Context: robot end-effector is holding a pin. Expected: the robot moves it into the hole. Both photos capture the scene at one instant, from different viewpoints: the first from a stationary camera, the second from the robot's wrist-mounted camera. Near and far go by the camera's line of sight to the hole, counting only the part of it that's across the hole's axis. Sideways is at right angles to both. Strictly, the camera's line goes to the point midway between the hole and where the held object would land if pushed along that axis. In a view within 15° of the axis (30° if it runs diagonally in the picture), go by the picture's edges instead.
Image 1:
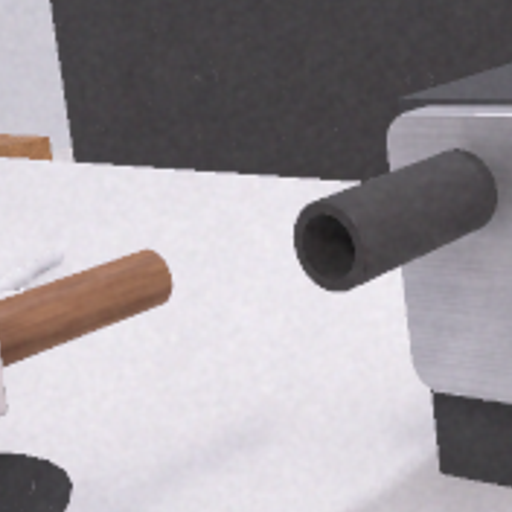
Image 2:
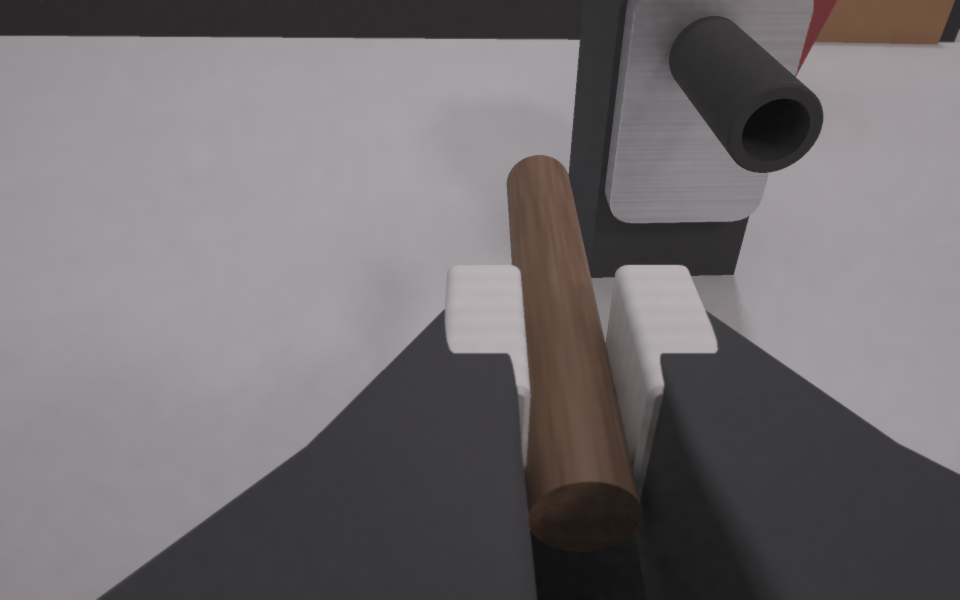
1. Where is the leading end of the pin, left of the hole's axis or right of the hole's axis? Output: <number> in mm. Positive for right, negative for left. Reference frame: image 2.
-34.2
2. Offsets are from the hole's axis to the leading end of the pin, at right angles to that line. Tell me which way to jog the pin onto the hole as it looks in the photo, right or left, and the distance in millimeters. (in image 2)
Right, 34.2 millimeters
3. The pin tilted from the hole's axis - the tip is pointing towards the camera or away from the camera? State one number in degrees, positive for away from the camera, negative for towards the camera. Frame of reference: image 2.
+1
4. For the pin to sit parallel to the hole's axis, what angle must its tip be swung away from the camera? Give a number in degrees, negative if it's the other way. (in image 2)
-1
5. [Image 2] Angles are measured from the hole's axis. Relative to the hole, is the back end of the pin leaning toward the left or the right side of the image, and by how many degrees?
Toward the left side, 2 degrees
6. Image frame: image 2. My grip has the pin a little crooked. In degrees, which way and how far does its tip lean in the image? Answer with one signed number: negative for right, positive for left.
-2°
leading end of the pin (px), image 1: (152, 277)
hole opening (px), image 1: (328, 247)
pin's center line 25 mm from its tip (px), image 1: (27, 323)
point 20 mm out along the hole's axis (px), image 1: (237, 286)
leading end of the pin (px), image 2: (537, 183)
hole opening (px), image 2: (775, 131)
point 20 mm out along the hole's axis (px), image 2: (832, 194)
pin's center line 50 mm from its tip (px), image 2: (571, 425)
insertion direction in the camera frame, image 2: [-0.04, -0.60, 0.80]
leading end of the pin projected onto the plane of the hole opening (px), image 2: (536, 175)
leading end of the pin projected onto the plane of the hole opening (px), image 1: (164, 272)
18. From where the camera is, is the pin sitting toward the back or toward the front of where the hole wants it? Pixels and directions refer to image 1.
back
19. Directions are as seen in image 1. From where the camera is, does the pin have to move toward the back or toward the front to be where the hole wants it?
front
